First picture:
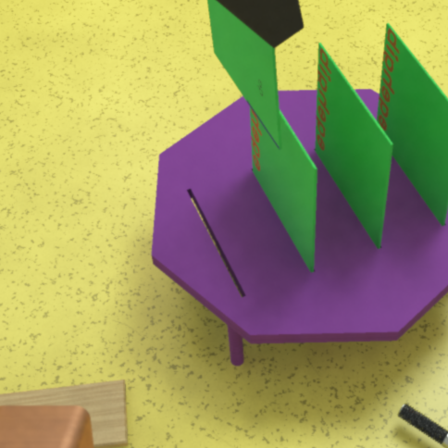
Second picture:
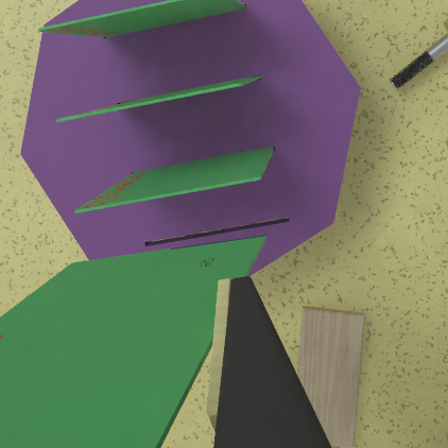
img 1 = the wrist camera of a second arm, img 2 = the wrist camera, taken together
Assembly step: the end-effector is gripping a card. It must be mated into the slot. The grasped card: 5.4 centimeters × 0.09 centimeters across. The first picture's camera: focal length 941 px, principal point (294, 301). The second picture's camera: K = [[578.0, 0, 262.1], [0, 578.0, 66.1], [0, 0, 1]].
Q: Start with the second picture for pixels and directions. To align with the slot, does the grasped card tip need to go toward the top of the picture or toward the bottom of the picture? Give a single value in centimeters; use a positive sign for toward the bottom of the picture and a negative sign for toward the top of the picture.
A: 1.43

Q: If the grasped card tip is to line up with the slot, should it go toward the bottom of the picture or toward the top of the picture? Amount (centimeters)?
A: Down, 1.43 cm

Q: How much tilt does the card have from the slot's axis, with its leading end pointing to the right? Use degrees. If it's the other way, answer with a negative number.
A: 5.0

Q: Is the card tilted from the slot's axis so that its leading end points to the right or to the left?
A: Right

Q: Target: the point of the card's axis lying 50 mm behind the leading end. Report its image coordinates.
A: (68, 353)

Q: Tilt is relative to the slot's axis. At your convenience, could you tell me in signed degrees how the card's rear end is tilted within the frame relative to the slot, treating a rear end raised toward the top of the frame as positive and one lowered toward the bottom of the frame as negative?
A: -1.6°

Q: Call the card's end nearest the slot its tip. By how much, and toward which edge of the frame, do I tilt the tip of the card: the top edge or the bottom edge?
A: 1.6° toward the bottom edge

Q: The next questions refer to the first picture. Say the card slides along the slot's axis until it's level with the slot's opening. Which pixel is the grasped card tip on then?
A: (252, 229)

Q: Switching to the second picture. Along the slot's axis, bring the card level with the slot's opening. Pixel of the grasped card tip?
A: (210, 193)

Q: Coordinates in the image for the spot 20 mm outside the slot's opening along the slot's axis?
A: (206, 250)

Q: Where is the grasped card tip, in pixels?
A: (166, 250)

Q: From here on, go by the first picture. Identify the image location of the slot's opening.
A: (215, 240)

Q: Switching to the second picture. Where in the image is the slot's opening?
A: (216, 232)

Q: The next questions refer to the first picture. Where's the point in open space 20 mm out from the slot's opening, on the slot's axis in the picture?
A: (211, 203)

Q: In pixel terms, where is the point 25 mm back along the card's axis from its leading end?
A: (239, 28)

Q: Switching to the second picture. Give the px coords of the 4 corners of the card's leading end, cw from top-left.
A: (76, 261), (260, 235), (261, 238), (77, 265)

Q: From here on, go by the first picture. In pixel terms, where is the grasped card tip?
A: (246, 98)

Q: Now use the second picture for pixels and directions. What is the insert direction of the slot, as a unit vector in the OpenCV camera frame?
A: [0.09, -0.02, 1.00]

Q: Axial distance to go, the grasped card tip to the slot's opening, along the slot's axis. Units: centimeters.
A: 6.28 cm

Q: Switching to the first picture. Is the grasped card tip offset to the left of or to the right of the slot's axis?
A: Right

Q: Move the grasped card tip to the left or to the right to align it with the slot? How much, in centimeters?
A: Left, 1.39 cm
